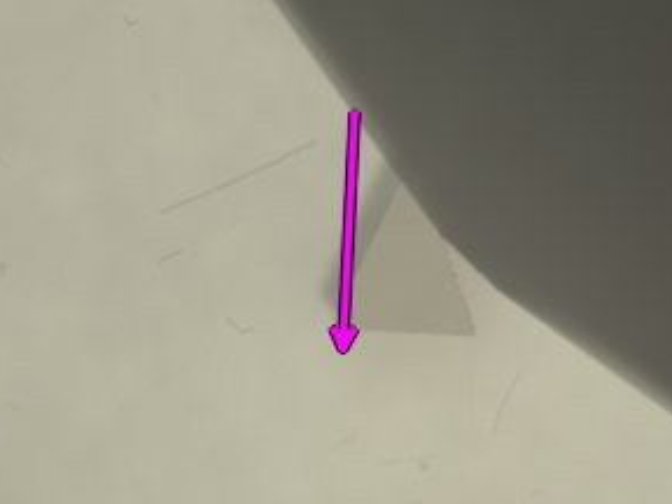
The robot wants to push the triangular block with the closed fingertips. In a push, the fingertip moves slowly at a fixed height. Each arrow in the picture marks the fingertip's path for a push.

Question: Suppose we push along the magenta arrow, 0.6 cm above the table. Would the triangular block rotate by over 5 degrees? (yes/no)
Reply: yes
